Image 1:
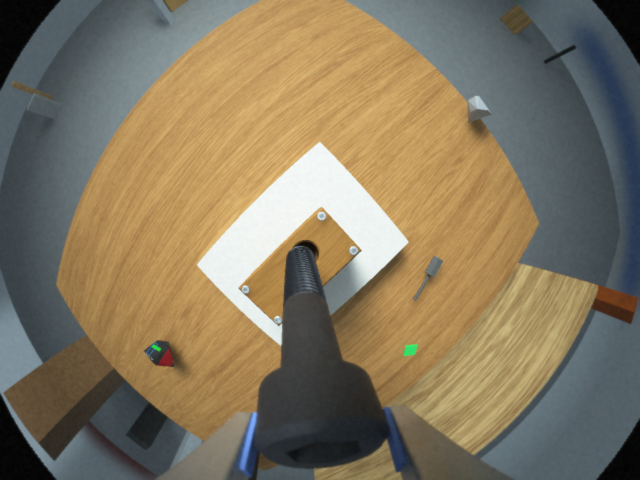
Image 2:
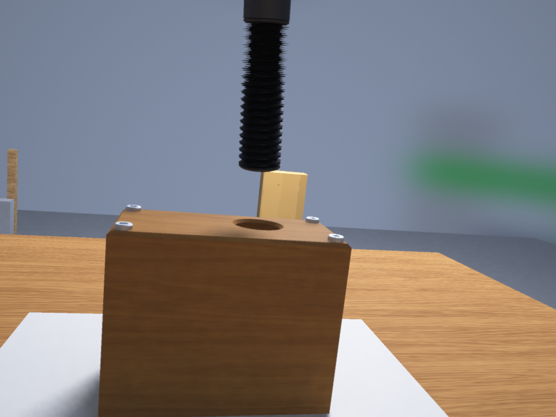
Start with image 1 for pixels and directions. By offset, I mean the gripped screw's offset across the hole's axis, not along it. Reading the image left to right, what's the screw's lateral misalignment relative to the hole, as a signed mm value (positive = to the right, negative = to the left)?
-3 mm
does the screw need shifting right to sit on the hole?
yes
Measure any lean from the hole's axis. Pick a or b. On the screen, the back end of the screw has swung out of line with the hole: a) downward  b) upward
a
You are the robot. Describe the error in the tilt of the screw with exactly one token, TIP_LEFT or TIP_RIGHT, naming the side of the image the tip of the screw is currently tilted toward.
TIP_LEFT
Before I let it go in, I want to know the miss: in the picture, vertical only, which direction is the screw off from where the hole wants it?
Up
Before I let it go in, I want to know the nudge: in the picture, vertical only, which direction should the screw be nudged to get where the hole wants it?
Down
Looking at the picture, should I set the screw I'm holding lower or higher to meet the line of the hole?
lower
